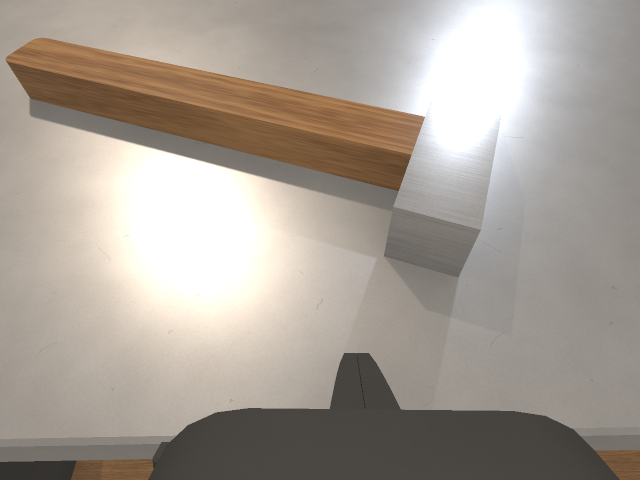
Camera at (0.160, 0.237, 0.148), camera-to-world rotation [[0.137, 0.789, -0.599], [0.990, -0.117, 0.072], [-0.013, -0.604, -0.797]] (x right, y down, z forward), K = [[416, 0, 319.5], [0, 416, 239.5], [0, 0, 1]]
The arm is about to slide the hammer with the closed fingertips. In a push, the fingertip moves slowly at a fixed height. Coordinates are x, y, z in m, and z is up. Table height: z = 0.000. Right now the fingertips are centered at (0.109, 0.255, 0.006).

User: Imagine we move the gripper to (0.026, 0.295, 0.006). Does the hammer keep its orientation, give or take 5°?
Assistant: Yes

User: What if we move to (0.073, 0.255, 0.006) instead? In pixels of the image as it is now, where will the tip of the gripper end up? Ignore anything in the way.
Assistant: (339, 276)

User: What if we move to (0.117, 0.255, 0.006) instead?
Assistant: (360, 387)

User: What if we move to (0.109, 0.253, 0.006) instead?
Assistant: (350, 366)
